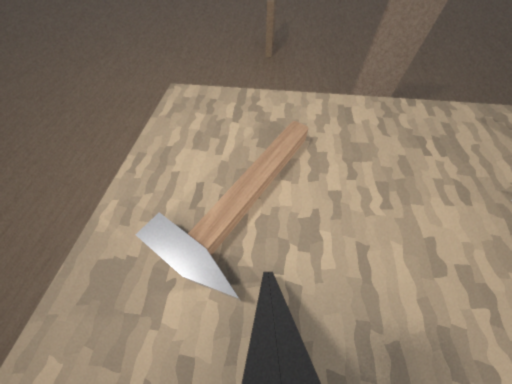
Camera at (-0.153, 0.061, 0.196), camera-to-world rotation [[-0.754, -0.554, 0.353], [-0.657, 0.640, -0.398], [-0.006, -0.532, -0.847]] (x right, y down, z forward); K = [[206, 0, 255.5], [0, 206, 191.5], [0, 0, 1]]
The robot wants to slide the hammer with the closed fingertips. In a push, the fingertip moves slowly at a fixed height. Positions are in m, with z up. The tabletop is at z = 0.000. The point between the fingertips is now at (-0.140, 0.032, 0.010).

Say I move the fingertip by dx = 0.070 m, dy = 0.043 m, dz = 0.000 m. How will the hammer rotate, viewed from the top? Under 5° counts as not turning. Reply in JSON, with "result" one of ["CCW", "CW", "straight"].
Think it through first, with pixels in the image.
The push goes from (267, 278) to (174, 262).
In the image, it goes mostly left.
The center of mass is at (194, 244).
The push's line passes below the center of mass.
Pushing left, below the center of mass, turns it clockwise.
Answer: {"result": "CW"}

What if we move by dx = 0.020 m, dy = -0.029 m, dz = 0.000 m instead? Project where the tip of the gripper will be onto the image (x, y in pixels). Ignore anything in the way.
(270, 238)

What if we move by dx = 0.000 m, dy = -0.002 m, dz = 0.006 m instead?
(269, 275)
